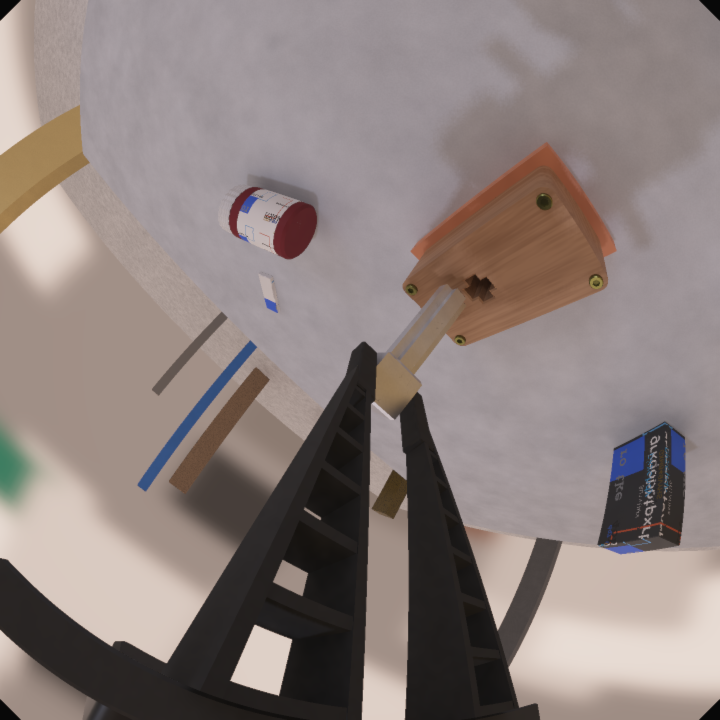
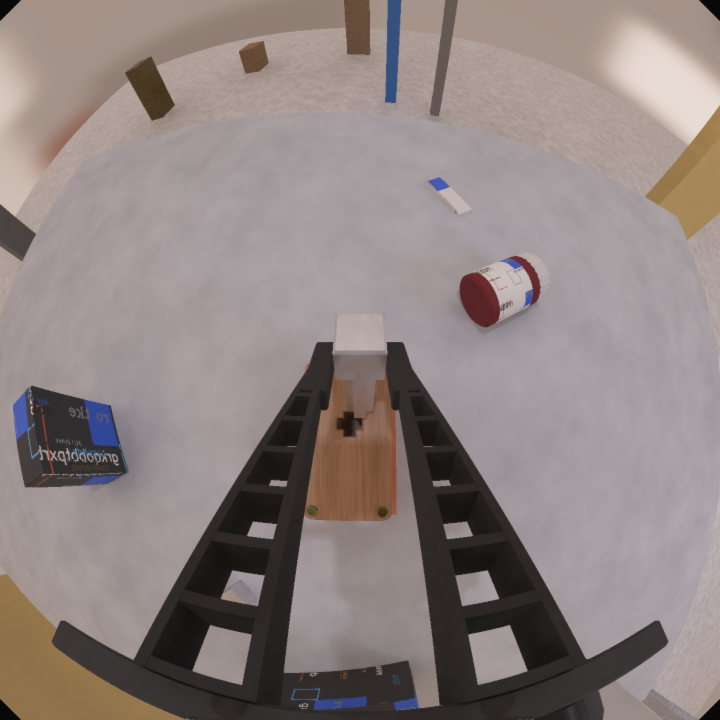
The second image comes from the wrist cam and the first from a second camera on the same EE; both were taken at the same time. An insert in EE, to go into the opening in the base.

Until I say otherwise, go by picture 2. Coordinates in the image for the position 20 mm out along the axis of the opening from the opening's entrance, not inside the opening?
(346, 421)
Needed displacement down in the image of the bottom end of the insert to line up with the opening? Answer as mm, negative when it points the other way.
9.1
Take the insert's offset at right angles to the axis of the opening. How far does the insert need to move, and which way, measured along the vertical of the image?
9.1 mm toward the bottom
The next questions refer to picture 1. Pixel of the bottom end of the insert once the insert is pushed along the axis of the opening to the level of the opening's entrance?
(457, 287)
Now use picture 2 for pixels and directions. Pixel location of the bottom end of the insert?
(360, 406)
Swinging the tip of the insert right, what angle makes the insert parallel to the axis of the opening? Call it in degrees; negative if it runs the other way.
1
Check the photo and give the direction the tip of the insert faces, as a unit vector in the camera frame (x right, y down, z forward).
[0.00, 0.57, 0.82]
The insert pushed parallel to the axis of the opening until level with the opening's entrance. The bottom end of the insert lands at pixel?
(360, 407)
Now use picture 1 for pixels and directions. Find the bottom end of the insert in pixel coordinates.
(453, 295)
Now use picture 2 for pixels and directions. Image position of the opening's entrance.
(349, 423)
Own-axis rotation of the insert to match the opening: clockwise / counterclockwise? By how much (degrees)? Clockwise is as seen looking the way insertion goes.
0 deg
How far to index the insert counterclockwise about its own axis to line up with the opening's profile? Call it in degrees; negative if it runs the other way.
0
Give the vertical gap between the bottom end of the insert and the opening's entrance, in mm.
6.7 mm
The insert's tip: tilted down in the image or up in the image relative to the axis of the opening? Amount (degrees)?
down, 20 deg
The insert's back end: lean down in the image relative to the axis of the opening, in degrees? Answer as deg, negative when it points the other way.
-20
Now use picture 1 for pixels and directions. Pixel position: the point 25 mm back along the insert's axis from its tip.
(423, 333)
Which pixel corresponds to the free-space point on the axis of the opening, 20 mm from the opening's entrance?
(468, 315)
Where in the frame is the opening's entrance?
(479, 289)
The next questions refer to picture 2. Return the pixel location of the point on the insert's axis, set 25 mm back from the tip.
(360, 383)
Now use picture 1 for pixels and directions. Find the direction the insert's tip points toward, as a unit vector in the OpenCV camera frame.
[0.64, -0.75, 0.19]
